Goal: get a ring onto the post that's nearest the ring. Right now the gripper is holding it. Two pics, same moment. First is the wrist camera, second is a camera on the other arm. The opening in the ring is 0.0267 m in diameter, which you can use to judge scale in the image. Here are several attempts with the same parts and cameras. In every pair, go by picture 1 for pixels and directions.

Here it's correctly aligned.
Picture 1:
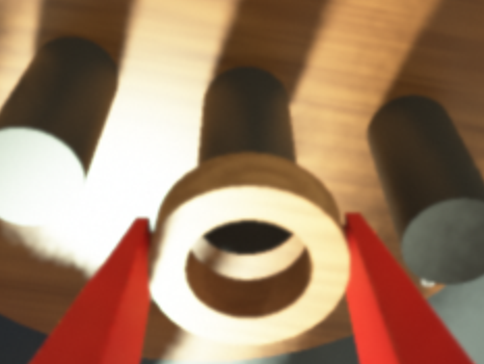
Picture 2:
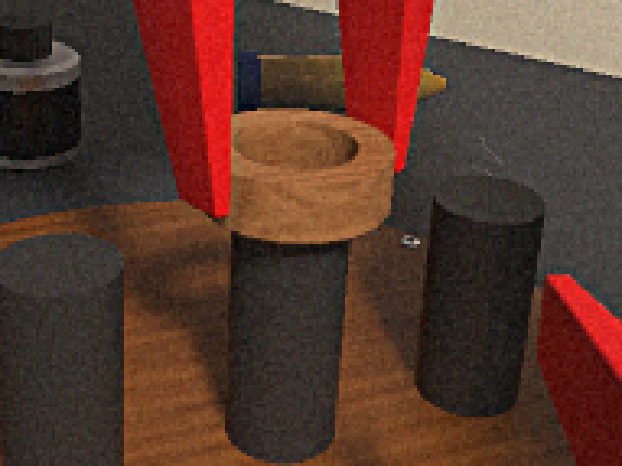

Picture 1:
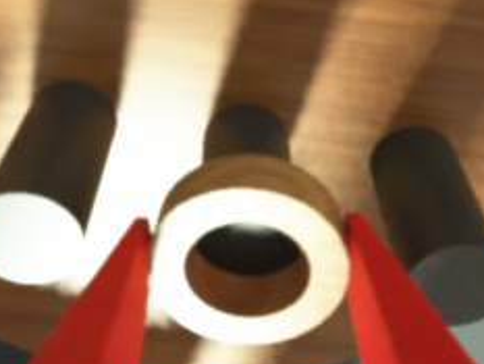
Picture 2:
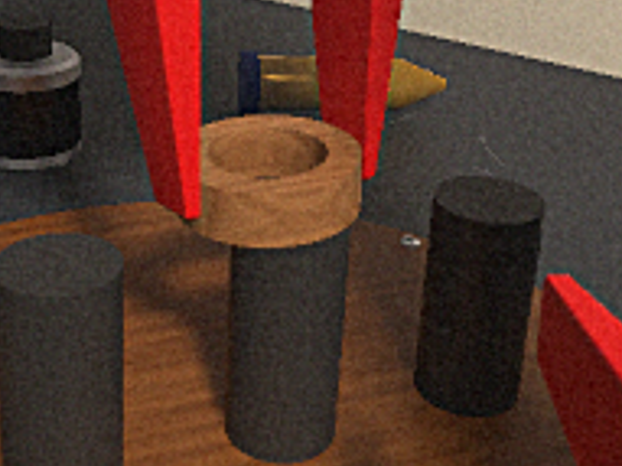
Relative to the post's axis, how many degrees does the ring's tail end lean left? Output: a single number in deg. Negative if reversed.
3
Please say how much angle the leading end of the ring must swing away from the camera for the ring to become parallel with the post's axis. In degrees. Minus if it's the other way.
0
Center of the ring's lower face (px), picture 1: [249, 231]
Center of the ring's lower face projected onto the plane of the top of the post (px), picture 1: [249, 227]
